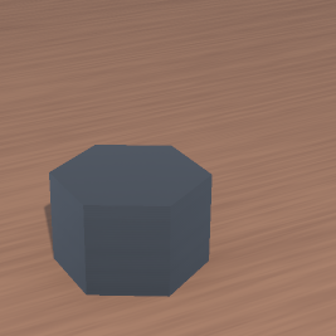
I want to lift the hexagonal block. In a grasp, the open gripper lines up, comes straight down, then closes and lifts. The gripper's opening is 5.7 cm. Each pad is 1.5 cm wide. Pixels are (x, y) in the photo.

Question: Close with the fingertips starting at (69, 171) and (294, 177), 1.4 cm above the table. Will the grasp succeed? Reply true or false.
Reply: false
